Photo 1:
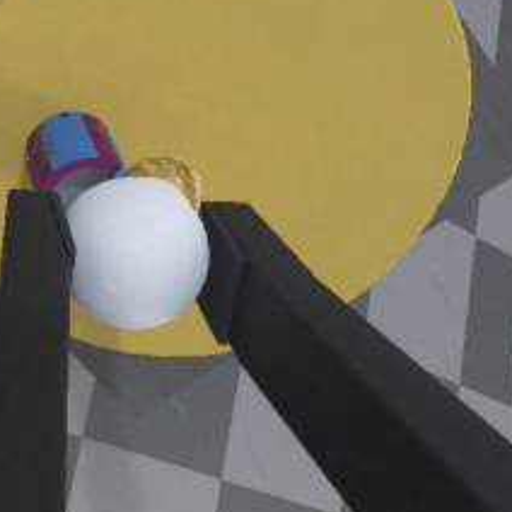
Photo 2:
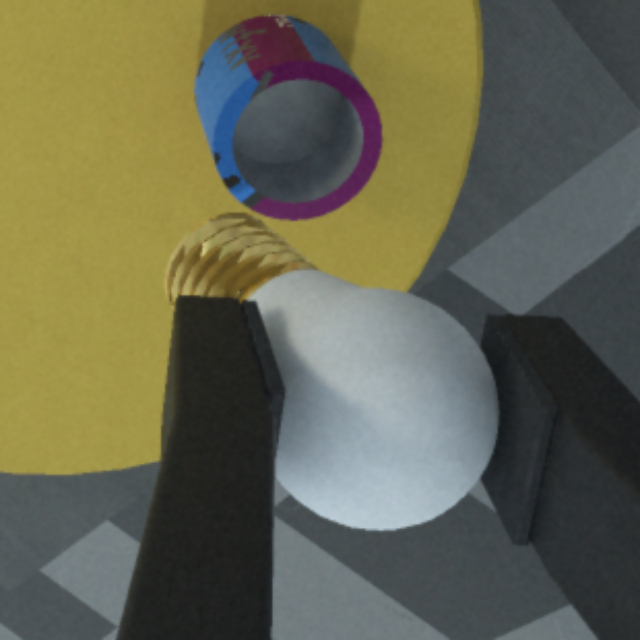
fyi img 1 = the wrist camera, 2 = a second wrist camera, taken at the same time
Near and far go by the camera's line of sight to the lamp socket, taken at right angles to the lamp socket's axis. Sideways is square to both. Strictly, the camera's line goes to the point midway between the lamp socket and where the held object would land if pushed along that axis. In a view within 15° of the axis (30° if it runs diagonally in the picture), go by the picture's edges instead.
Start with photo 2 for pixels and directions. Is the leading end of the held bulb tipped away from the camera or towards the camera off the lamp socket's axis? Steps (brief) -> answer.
Leading end at [217, 266]
30 mm back along its center line: [415, 445]
If it were straight, that would be at [261, 422]
The difference has a component of 92.4 px away from the camera
At about 11.62 px/mm, that's 92.4 / 11.62 = 8.0 mm
Its rear end leans asin(8.0 / 30) = 15° that way, so its leading end points towards the camera
Answer: towards
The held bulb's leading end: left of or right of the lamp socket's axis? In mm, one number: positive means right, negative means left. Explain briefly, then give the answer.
Leading end at [217, 266], lamp socket at [297, 142]
Gap along the axis ≈ 11.5 mm
Pushed straight in, it lands at [204, 222]
Its miss has a component of 115.6 px left
Scale that way ≈ 10.24 px/mm
Offset = 115.6 / 10.24 = 11.3 mm
Answer: -11.3
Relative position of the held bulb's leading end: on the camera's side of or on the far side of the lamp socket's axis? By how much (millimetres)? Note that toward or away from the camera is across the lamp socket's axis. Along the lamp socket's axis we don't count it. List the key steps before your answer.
Photo 2: leading end at [217, 266], lamp socket at [297, 142]
Photo 1: leading end at [163, 190], lamp socket at [87, 202]
Let g be the gap along the axis, d the offset away from photo 2's camera, and s the offset to the right in photo 2
s ≈ -11.3 mm
In photo 2 it looks 7.1 mm out along the axis: 0.35 g + 0.93 d + 0.1 s = 7.1
In photo 1 it looks 1.9 mm out along the axis: 0.51 g - 0.86 d + 0.01 s = 1.9
Solving: g = 11.5 mm, d = 4.5 mm
Answer: 4.5 mm to the far side
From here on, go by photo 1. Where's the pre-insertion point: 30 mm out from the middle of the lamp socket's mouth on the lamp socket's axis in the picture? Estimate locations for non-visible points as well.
[127, 309]
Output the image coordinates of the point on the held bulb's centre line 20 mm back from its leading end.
[137, 239]
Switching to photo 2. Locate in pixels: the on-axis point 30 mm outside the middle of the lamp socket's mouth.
[357, 259]
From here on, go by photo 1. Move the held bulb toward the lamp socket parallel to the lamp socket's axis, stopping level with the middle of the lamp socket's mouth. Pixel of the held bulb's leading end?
[145, 156]
